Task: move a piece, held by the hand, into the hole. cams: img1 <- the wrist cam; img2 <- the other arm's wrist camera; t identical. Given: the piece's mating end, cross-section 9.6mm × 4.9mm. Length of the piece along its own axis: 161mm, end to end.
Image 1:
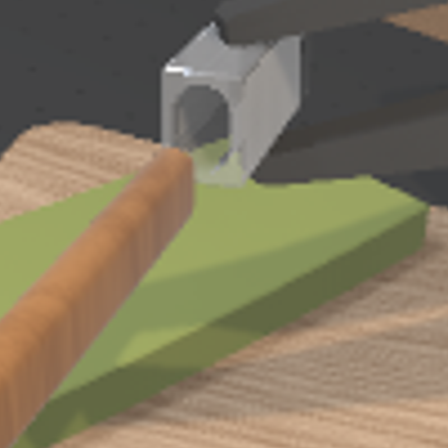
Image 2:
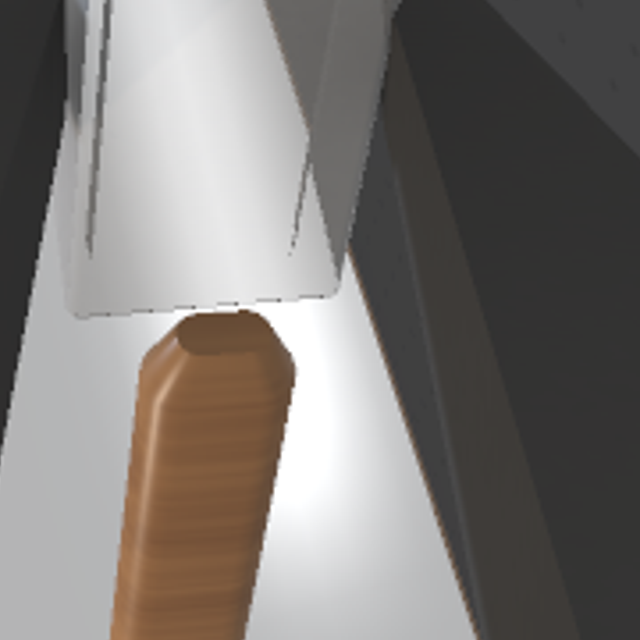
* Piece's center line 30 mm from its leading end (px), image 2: (184, 589)
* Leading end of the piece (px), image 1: (182, 174)
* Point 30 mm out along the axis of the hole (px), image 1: (129, 211)
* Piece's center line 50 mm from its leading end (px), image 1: (36, 345)
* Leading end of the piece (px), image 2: (224, 332)
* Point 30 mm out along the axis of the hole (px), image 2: (154, 516)
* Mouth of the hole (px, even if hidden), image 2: (191, 233)

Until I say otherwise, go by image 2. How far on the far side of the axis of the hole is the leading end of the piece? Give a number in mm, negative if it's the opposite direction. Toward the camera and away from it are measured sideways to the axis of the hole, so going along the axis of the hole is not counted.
1

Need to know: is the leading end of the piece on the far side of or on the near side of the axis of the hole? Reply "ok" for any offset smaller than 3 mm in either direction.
ok
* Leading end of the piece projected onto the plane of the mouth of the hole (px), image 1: (202, 150)
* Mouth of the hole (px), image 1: (201, 129)
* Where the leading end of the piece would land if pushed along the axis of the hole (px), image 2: (239, 232)
